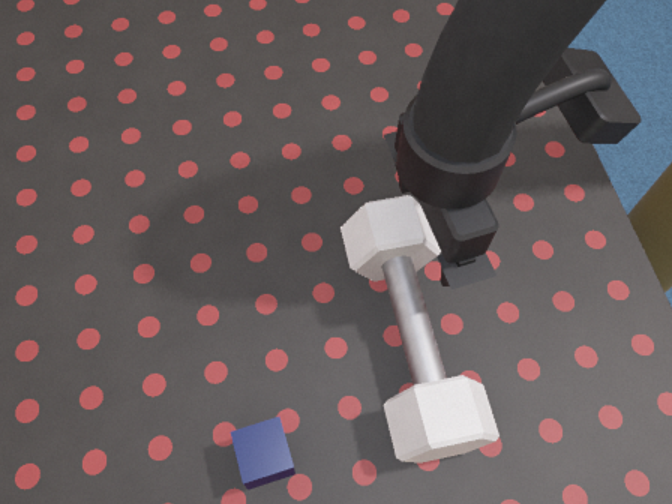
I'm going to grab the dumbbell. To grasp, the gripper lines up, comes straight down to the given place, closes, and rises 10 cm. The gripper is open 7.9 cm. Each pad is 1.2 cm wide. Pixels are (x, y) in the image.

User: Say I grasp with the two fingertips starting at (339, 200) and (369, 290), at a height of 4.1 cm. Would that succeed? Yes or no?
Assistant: No
